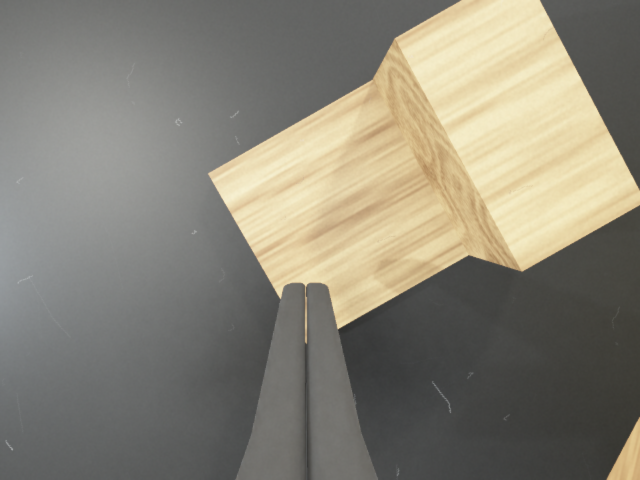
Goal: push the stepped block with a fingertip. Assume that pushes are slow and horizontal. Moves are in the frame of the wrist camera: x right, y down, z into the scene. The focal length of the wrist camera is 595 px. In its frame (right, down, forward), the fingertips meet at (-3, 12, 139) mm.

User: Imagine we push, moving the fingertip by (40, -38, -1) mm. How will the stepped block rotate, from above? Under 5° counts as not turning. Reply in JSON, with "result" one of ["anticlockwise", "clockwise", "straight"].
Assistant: {"result": "straight"}

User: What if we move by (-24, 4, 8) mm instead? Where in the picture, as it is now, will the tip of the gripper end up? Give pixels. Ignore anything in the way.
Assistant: (208, 304)

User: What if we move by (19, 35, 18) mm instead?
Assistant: (380, 418)

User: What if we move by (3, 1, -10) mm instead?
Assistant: (318, 299)
